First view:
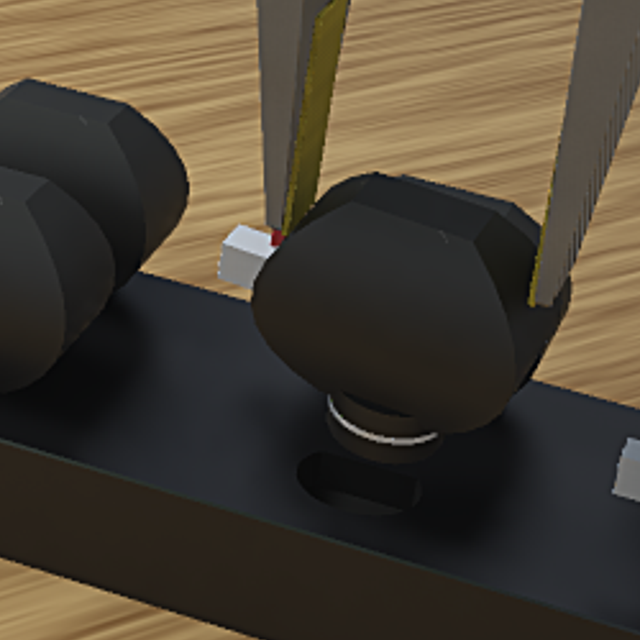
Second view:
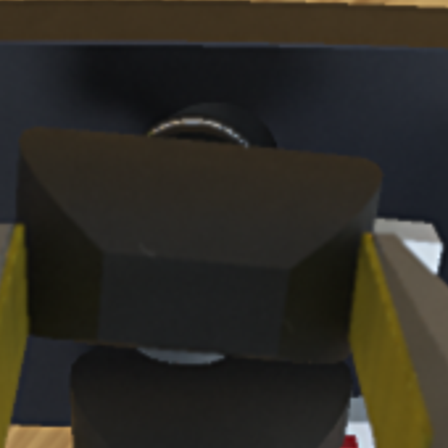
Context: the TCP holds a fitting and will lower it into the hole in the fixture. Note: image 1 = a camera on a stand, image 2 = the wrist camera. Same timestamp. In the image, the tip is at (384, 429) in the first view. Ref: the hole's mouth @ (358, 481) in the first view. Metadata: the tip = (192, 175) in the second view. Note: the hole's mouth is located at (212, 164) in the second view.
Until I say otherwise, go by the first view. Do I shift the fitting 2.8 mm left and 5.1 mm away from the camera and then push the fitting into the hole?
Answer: No. Tilt the fitting's back end 7° away from the camera, pivoting on its tip. Roll it 4° counterclockwise, as seen from its back end. Then make that move, and push it straight in.
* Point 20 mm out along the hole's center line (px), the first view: (376, 376)
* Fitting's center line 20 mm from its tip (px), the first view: (402, 328)
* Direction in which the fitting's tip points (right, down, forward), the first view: [-0.09, 0.89, 0.44]
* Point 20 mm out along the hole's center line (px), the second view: (218, 224)
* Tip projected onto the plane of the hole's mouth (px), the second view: (189, 138)
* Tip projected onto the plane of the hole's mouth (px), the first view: (373, 499)
